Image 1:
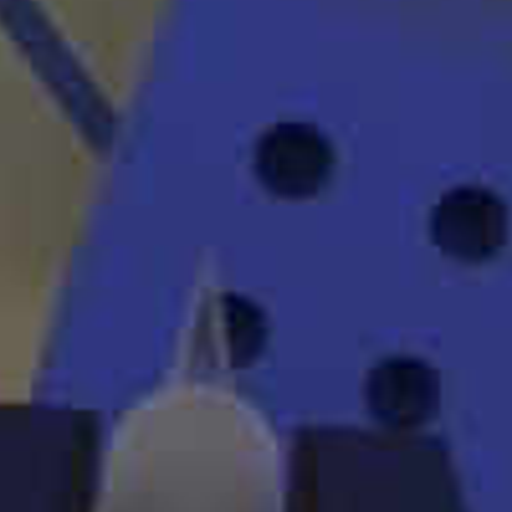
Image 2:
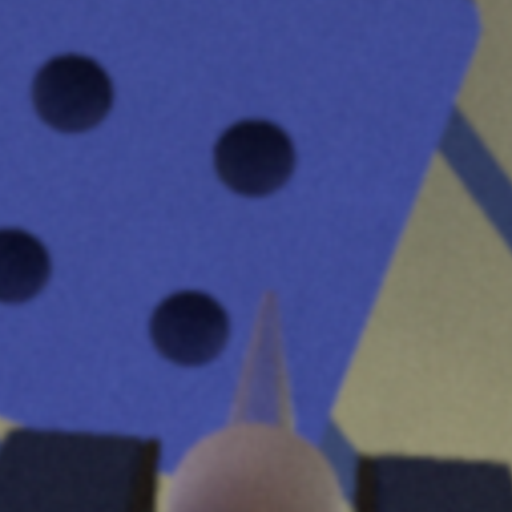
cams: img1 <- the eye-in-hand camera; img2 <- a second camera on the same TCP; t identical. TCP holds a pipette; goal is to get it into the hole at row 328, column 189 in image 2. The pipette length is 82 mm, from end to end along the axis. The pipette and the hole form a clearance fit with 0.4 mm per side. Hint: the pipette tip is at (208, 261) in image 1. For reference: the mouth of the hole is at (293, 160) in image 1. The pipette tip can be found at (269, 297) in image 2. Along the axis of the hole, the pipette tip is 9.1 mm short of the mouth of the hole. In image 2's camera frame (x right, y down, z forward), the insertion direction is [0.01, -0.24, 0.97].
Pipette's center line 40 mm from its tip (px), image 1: (194, 450)
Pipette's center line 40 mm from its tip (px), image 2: (255, 490)
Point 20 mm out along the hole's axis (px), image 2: (176, 422)
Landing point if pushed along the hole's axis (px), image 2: (271, 259)
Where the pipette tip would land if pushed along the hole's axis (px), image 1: (211, 231)
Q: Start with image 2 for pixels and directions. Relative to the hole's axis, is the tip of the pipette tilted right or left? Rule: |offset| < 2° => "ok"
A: ok
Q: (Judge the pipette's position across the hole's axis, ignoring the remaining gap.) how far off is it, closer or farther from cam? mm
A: closer, 7 mm
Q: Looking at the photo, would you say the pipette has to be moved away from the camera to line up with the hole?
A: Yes
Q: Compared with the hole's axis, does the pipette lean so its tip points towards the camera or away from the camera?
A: Away
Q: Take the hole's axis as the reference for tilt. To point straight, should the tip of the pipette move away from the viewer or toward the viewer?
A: toward
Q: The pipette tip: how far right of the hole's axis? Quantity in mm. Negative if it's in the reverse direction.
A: 6
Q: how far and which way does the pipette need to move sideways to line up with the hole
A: 6 mm left
